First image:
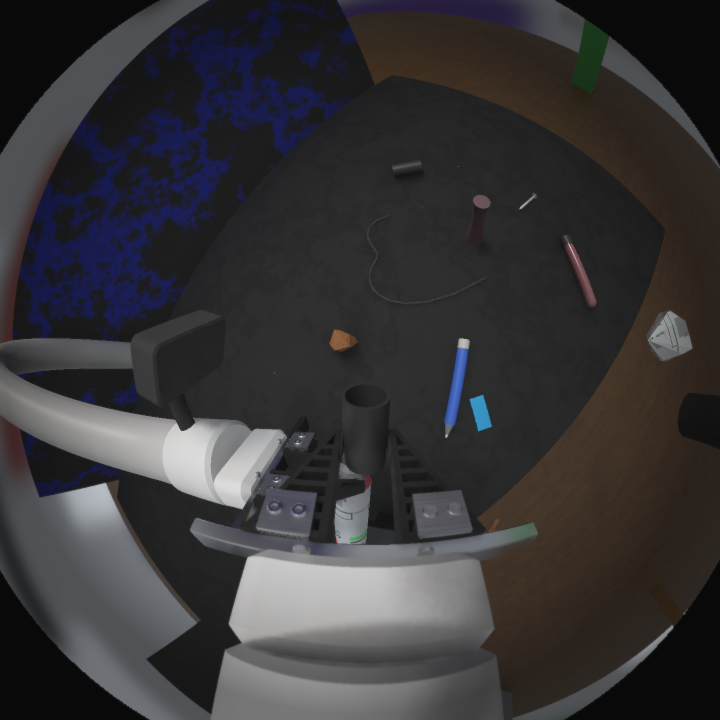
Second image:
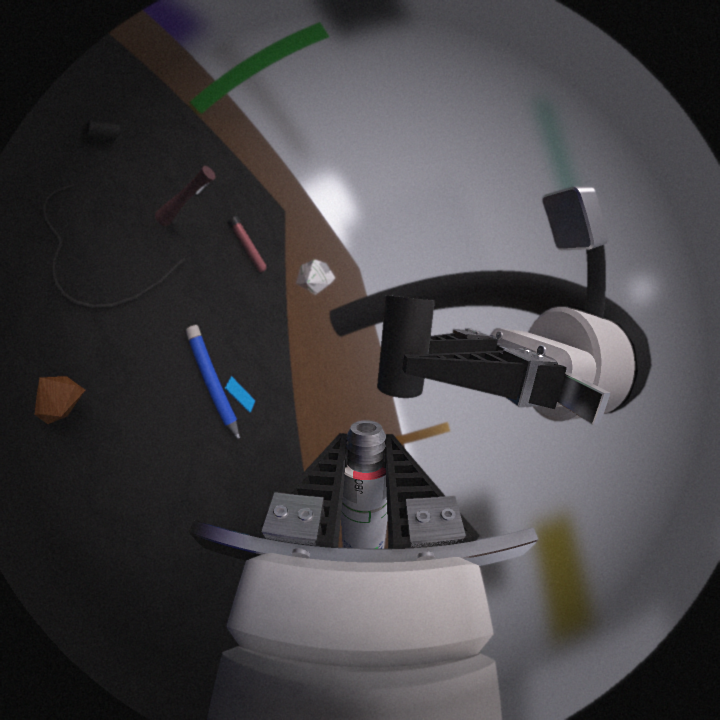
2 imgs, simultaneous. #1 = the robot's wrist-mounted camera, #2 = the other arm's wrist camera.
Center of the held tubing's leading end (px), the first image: [365, 460]
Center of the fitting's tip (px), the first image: [351, 458]
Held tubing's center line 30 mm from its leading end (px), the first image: [365, 412]
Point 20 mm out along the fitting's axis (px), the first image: [351, 431]
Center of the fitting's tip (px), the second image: [366, 427]
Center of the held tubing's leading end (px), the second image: [399, 389]
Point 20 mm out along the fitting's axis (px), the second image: [367, 382]
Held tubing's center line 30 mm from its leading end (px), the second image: [407, 319]
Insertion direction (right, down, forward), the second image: [0.00, 0.97, 0.26]
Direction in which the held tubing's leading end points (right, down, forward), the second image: [-0.07, 0.96, 0.28]
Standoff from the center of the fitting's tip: 13.7 mm
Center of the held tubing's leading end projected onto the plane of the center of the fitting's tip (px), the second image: [397, 417]
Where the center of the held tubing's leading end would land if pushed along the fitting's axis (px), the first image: [364, 478]

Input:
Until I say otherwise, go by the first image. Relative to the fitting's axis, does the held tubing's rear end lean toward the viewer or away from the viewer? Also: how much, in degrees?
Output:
Toward, 3.6°

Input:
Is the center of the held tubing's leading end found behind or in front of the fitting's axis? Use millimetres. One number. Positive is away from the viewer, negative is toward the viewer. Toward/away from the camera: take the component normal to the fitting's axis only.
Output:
-15.4

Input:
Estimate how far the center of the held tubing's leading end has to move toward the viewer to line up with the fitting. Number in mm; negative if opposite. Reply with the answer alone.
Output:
-15.4

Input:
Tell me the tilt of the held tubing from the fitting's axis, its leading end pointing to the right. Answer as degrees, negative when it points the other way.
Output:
1.6

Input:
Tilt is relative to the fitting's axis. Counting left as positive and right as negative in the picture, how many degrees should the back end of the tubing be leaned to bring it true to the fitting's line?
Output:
-1.6°

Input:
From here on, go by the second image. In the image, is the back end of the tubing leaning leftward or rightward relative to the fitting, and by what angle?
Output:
Rightward, 3.9°
